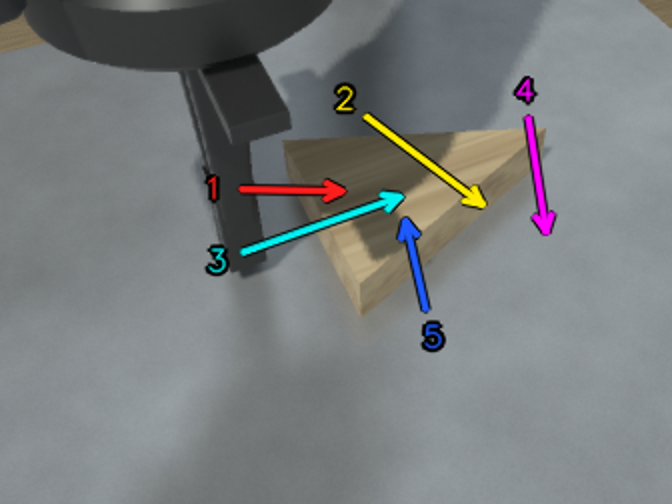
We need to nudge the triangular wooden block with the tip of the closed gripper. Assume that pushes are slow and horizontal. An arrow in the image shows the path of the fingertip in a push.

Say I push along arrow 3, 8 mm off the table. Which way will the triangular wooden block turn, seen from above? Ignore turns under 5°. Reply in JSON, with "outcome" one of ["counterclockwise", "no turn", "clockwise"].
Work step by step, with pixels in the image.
The push goes from (243, 252) to (400, 196).
In the image, it goes mostly right.
The center of mass is at (399, 195).
The push's line passes through the center of mass.
Pushing right, through the center of mass, slides it with almost no turn.
Answer: {"outcome": "no turn"}
